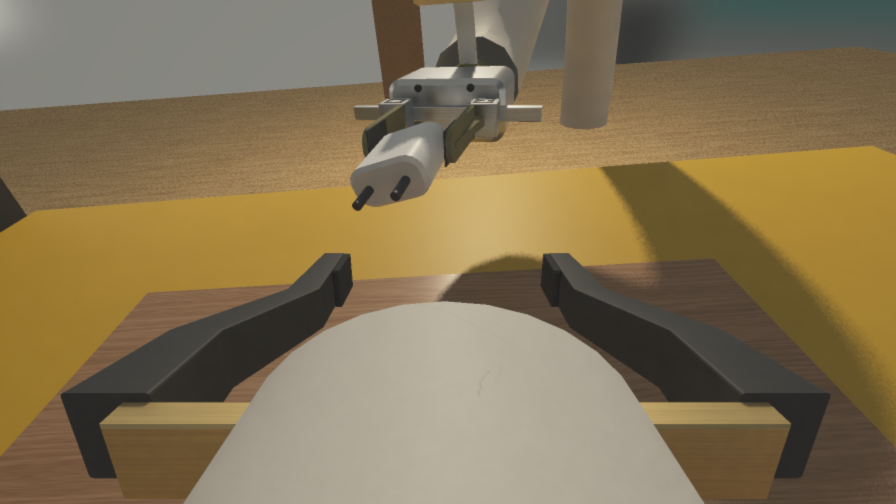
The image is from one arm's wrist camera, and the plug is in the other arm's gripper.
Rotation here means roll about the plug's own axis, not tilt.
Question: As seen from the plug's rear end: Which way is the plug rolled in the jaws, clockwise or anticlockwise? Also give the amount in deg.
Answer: 18° clockwise
